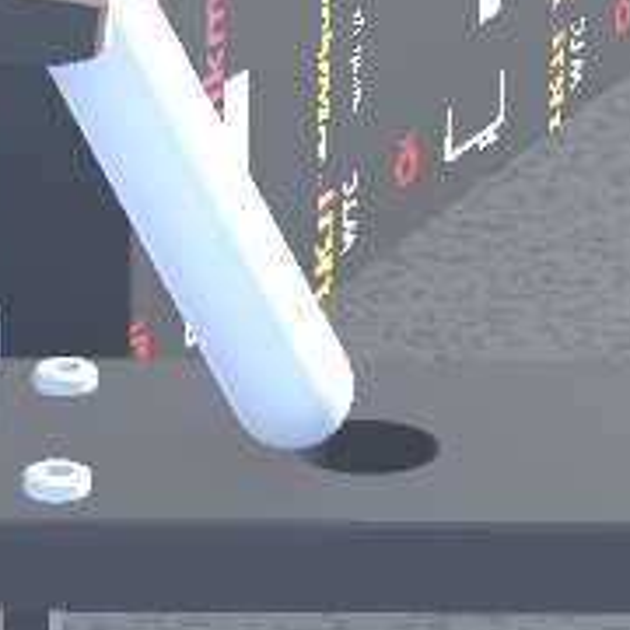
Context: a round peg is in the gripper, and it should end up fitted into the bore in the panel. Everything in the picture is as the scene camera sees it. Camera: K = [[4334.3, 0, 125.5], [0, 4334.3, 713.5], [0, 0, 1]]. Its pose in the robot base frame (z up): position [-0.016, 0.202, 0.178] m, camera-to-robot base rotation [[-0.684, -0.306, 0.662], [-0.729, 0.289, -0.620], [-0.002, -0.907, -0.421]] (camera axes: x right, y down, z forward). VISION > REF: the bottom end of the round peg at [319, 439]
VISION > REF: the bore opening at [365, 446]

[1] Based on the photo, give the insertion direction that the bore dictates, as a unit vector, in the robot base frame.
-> [0.00, 0.00, -1.00]
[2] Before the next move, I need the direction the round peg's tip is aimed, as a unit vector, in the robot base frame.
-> [-0.43, -0.25, -0.87]
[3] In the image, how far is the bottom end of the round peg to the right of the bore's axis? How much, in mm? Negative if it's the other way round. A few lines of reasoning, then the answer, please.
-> Tip at [319, 439], bore at [365, 446]
Gap along the axis ≈ 1.6 mm
Pushed straight in, it lands at [318, 462]
Its miss has a component of 46.0 px left
Scale that way ≈ 15.07 px/mm
Offset = 46.0 / 15.07 = 3.1 mm
Final answer: -3.1
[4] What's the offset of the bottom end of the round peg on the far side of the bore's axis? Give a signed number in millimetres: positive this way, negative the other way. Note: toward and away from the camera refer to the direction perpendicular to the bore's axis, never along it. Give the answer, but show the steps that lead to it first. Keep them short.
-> Tip at [319, 439], bore at [365, 446]
Gap along the axis ≈ 1.6 mm
Pushed straight in, it lands at [318, 462]
Its miss has a component of 16.4 px to the near side
Scale that way ≈ 5.51 px/mm
Offset = 16.4 / 5.51 = 3.0 mm
Final answer: -3.0
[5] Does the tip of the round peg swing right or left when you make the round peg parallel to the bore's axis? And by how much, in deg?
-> Left, 29 deg
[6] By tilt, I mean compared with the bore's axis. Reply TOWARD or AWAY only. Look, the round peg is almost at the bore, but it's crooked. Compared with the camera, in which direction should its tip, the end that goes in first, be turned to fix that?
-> AWAY
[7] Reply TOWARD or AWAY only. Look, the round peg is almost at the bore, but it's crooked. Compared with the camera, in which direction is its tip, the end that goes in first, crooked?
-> TOWARD
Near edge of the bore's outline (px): [365, 474]
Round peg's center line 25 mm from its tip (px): [140, 105]
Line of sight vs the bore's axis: 69 deg
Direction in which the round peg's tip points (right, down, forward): [0.47, 0.85, 0.24]
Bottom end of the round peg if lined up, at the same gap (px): [365, 423]
